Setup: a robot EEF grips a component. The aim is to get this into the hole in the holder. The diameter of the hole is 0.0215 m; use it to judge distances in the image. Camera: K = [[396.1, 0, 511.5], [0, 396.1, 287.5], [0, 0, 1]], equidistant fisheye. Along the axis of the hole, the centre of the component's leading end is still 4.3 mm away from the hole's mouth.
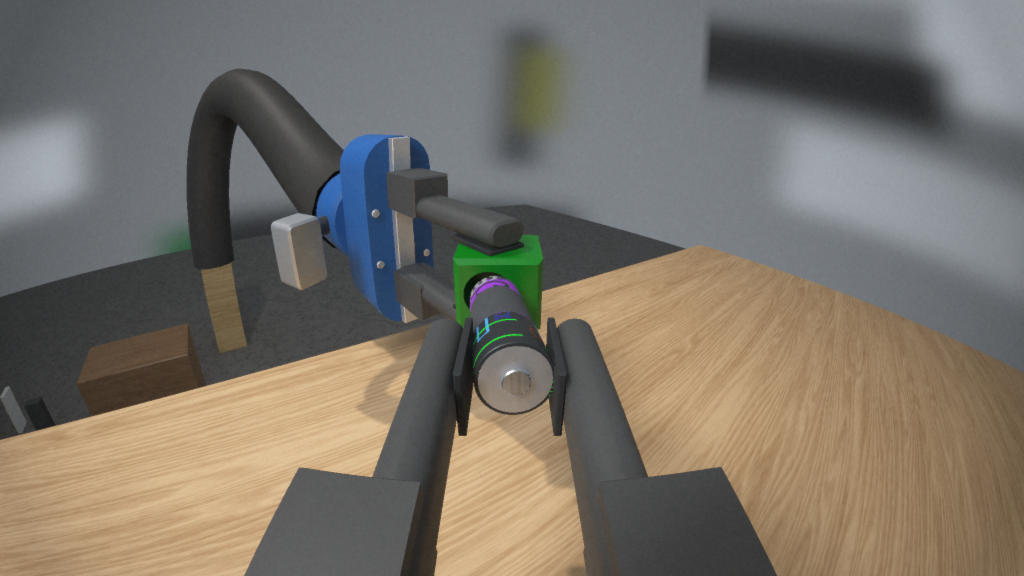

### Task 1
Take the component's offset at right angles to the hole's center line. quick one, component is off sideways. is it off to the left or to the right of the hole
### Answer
to the right

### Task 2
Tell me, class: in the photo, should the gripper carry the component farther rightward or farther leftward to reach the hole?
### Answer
It should carry it farther leftward.

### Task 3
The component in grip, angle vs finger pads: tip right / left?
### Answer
left

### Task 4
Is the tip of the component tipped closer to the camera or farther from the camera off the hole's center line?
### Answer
farther

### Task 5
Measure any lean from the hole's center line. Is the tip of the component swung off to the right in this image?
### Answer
No.

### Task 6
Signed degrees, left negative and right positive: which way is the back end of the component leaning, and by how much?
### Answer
+5.3°

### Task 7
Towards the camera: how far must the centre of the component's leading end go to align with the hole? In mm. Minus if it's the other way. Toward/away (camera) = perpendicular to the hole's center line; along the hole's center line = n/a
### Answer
0.0

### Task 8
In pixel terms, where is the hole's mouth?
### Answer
[488, 295]

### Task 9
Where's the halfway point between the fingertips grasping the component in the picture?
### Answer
[510, 345]

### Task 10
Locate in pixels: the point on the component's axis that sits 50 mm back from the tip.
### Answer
[507, 349]

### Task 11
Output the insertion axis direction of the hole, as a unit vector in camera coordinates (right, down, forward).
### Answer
[0.00, -0.40, 0.91]

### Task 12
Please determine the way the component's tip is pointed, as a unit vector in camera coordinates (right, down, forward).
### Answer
[-0.11, -0.26, 0.96]

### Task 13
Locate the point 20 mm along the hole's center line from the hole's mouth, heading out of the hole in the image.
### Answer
[485, 317]

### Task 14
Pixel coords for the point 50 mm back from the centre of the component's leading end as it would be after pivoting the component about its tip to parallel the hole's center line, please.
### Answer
[489, 371]

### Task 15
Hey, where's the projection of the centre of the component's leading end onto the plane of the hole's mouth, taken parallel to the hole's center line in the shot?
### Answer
[495, 296]
